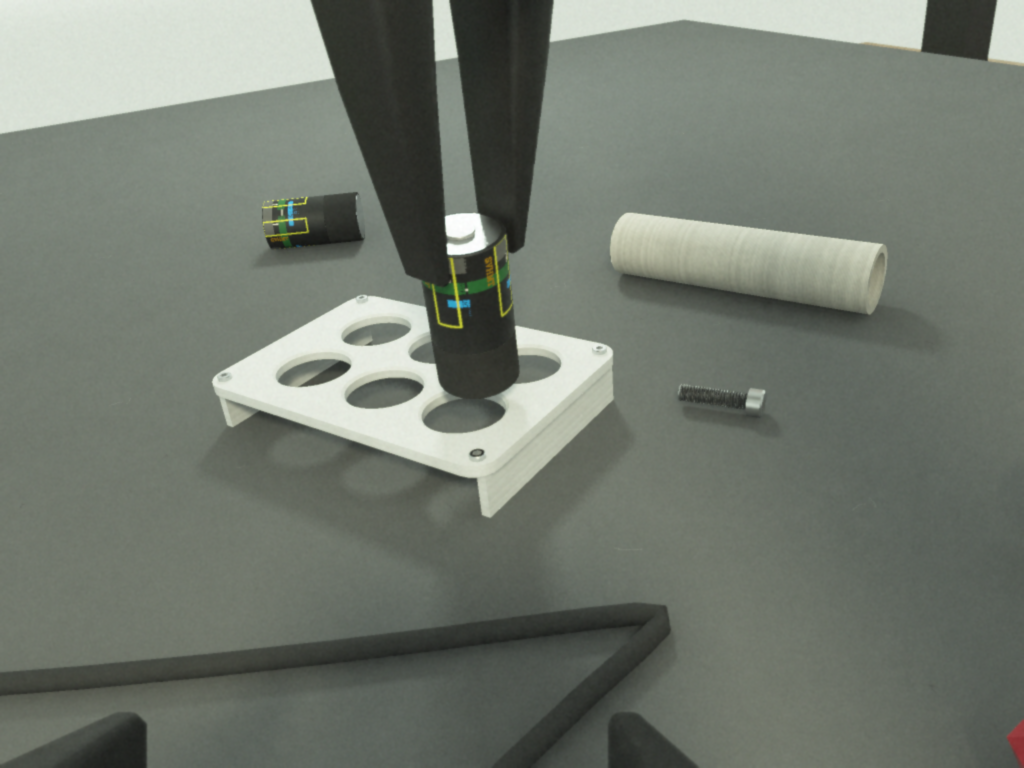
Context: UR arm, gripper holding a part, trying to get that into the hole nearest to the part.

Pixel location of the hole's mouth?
(463, 408)
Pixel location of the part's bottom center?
(478, 374)
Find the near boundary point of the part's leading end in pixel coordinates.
(482, 399)
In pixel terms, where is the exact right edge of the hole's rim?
(505, 403)
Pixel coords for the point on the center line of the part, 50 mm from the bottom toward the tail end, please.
(459, 233)
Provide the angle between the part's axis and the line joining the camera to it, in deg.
53°
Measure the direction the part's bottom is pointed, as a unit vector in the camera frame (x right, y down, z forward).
[0.08, 0.79, 0.61]
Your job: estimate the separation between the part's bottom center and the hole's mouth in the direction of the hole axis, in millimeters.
8.1 mm
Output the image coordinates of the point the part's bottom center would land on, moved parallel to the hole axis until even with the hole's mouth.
(481, 396)
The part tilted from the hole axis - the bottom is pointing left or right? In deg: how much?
Right, 1°
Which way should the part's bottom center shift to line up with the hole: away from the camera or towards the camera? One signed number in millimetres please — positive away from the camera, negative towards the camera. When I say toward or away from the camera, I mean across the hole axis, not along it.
-6.5
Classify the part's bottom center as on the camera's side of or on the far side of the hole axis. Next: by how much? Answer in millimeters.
Far side, 6.5 mm
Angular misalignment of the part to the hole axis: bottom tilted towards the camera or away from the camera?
Away
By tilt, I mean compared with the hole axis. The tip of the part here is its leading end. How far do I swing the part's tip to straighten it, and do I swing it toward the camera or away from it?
9°, toward the camera
